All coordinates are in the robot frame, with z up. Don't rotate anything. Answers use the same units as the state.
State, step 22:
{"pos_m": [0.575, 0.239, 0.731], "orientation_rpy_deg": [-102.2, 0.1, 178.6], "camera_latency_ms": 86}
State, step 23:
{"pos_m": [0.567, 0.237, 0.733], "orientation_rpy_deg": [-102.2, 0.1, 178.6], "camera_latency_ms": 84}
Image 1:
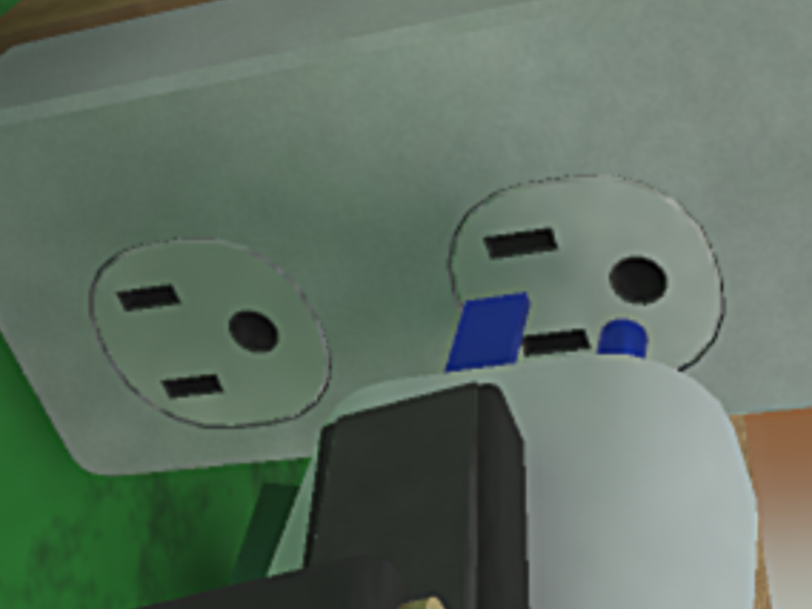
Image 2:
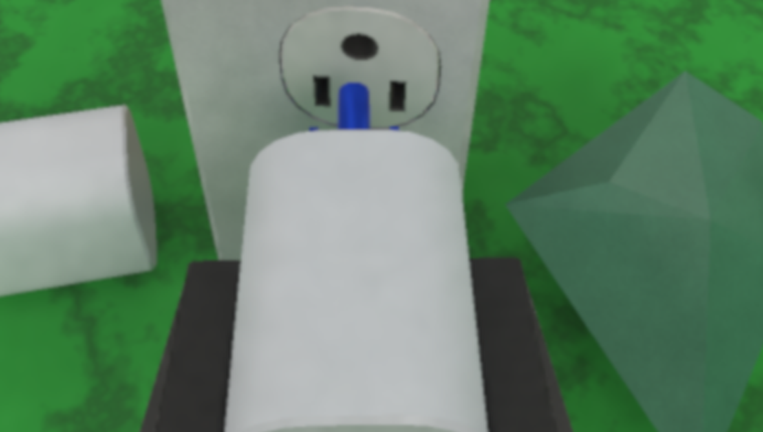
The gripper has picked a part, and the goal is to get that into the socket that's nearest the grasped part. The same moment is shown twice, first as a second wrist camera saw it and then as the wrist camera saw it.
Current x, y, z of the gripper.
[0.567, 0.237, 0.733]

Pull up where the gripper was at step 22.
[0.575, 0.239, 0.731]
